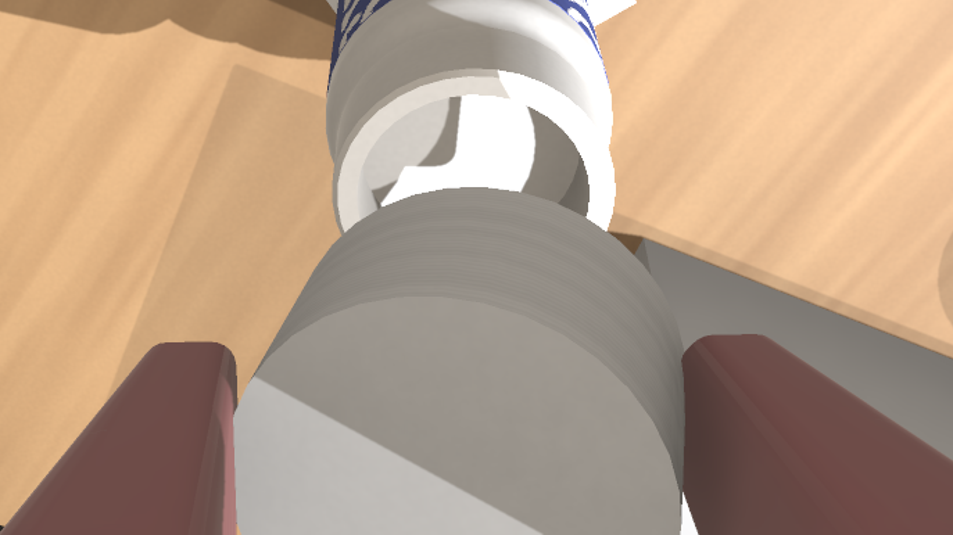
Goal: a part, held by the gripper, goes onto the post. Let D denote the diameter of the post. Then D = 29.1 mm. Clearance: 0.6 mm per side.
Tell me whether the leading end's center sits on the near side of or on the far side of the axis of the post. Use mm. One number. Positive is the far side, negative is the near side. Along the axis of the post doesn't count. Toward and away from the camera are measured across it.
-1.7
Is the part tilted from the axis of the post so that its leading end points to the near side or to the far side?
Far side
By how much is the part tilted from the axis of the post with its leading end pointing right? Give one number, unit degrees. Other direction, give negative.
10
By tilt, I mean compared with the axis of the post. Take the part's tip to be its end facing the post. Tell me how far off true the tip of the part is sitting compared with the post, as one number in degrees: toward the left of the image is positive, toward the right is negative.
-10°
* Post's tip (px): (472, 198)
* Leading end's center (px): (484, 365)
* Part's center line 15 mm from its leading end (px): (455, 464)
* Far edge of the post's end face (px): (479, 310)
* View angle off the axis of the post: 30°
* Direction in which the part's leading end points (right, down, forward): [0.25, -0.37, 0.89]
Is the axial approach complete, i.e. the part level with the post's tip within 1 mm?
No
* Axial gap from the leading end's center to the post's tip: 30.8 mm
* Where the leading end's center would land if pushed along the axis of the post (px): (472, 184)
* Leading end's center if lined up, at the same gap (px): (484, 382)
